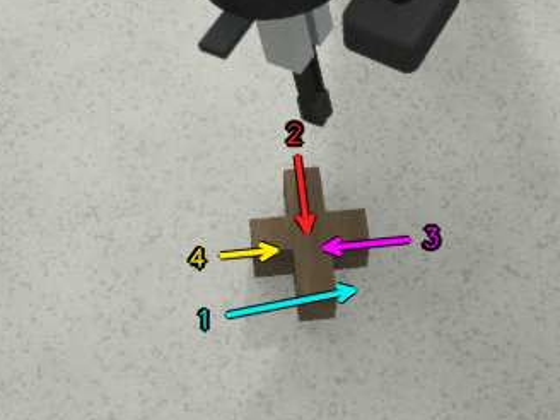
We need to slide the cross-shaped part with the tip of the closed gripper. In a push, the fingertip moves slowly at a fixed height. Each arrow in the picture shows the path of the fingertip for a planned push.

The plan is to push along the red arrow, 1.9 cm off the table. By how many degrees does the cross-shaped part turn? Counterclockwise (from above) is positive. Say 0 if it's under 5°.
0
